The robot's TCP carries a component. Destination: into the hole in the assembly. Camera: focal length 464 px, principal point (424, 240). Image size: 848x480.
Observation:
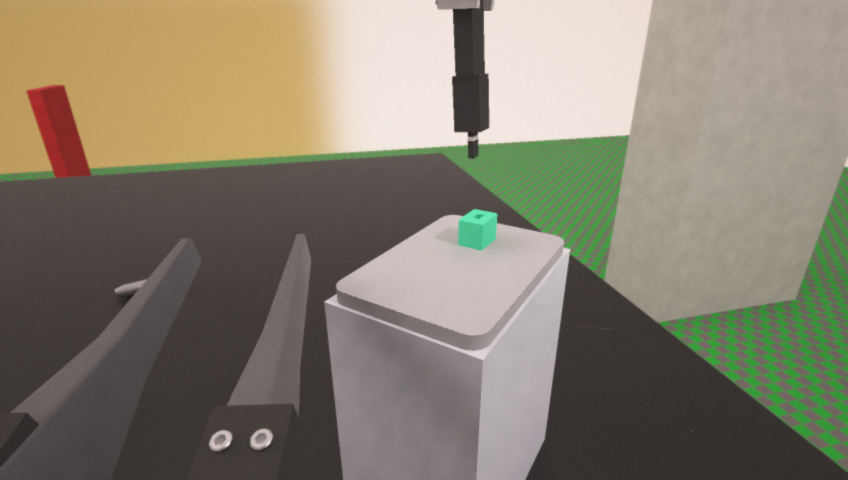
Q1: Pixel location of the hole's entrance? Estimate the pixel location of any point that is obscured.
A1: (478, 216)
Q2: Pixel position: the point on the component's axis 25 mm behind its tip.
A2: (471, 96)
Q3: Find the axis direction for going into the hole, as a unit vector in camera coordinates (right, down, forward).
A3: [0.01, 0.92, 0.40]
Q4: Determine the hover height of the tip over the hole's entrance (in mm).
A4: 26.0
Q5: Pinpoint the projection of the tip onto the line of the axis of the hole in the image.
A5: (480, 158)
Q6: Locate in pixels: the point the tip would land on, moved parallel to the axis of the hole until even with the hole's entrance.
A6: (470, 214)
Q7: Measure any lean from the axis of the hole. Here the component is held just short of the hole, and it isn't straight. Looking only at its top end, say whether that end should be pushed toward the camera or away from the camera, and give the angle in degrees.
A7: Toward the camera, 2°
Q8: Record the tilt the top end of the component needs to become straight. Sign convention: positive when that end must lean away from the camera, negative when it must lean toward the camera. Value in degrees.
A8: -2°
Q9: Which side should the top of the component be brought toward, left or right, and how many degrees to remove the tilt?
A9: Right, 4°
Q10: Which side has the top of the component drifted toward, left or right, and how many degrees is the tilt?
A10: Left, 4°
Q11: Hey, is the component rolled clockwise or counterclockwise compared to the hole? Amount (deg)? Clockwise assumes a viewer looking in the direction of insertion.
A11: Can't tell exactly from this view: probably between 13° clockwise and 18° counterclockwise. A closer look or another angle would help.
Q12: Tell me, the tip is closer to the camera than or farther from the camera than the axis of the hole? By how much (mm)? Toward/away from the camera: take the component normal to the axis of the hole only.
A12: 2.0 mm farther
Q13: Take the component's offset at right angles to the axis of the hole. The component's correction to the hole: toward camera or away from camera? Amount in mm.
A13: Toward camera, 2.0 mm.
